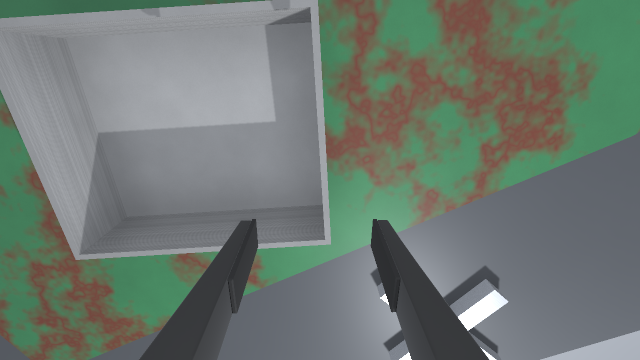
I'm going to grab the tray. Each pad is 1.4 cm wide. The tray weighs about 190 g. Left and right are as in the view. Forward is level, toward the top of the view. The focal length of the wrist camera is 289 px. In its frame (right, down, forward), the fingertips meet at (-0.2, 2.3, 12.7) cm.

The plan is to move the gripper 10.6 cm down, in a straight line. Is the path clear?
Yes.

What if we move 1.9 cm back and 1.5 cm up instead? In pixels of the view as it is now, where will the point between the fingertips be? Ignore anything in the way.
(314, 292)

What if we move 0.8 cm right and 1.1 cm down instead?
(331, 219)
